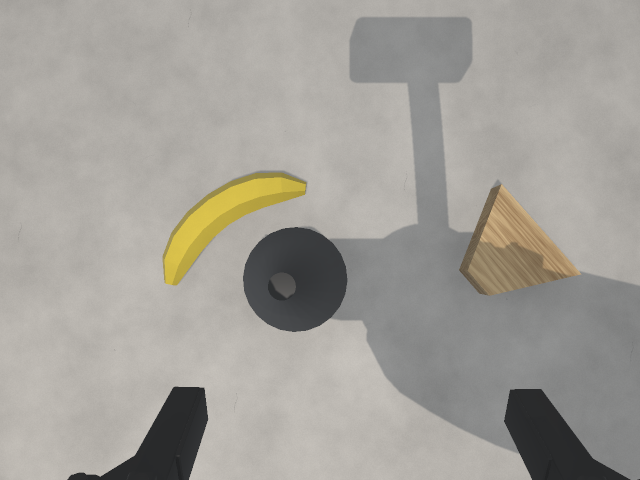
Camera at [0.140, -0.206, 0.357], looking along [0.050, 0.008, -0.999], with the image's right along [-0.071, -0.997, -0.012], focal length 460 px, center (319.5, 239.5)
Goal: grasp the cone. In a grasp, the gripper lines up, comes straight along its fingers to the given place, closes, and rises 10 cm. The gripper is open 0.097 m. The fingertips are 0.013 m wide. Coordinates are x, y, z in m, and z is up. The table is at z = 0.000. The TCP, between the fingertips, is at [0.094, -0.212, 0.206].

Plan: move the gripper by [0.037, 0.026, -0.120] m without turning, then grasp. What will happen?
It's held firmly, and lifts cleanly.

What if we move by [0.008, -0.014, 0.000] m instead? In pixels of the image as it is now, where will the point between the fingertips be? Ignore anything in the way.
[396, 377]

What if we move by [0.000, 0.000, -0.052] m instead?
[348, 367]
